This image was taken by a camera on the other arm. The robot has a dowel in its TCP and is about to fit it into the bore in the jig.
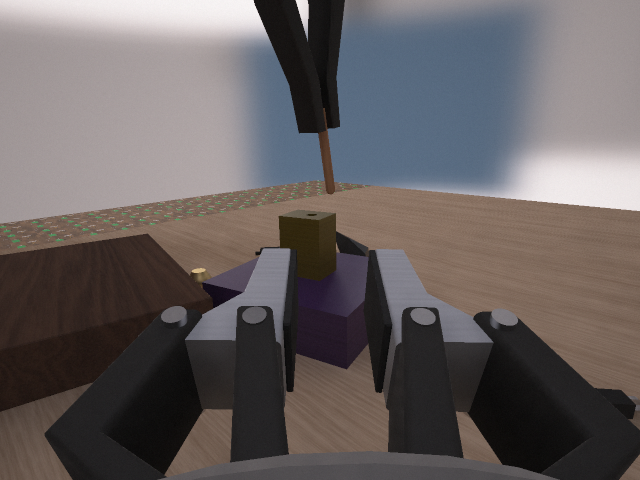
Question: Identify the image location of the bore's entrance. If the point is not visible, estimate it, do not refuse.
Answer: (311,214)
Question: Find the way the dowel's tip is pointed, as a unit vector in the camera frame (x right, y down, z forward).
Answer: [0.15, 0.91, 0.38]
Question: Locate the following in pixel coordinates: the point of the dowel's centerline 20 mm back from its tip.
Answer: (327,165)
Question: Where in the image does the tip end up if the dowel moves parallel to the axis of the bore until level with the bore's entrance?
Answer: (331,210)
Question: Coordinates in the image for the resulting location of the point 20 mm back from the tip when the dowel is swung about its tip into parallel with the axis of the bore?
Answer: (330,164)
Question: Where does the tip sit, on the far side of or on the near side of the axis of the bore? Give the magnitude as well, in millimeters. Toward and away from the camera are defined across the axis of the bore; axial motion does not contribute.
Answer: Hard to tell from this view: somewhere between 1.0 mm to the far side and 15.0 mm to the far side. A closer look or another angle would help.
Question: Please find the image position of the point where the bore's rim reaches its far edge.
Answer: (311,213)
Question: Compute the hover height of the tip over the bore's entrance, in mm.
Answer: 11.6
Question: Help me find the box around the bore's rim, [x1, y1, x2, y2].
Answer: [306, 213, 317, 215]
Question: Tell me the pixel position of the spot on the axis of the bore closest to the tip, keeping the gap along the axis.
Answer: (311,197)
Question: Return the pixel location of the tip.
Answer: (331,194)
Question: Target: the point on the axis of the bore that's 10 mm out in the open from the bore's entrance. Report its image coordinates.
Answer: (311,199)
